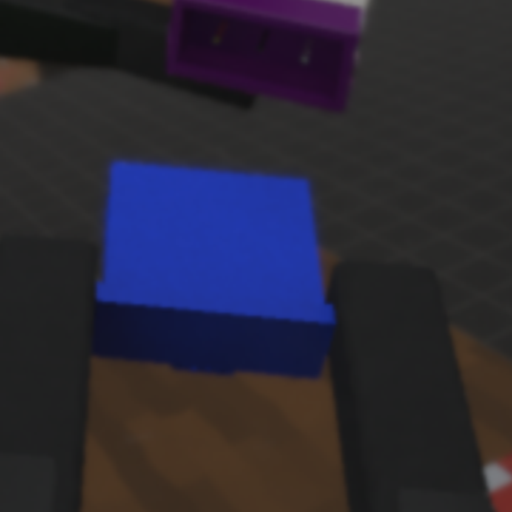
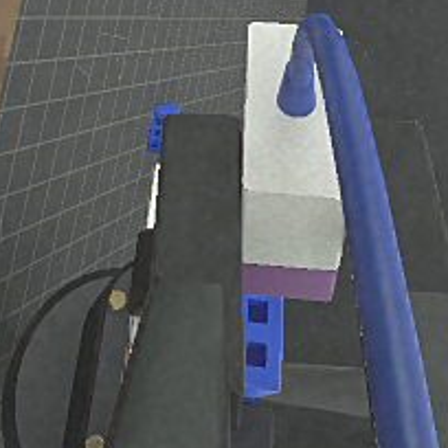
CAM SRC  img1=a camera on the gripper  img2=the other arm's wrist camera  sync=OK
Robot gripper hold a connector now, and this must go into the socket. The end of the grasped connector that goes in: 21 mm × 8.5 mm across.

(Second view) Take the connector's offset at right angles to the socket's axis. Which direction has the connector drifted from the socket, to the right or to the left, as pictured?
It has drifted to the left.
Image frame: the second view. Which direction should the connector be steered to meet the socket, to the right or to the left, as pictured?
It should be steered to the right.
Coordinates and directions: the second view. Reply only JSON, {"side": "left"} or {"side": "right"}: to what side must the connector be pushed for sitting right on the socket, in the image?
{"side": "right"}
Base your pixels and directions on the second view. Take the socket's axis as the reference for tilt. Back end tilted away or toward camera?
away
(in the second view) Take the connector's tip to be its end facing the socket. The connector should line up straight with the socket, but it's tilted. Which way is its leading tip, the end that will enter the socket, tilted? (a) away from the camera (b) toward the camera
b
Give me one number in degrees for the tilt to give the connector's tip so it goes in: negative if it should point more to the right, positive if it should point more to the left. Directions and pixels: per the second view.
+15°
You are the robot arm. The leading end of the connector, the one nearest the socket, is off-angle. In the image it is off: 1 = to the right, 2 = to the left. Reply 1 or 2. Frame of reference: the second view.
1
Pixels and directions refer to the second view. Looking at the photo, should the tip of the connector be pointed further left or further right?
It should be pointed further left.
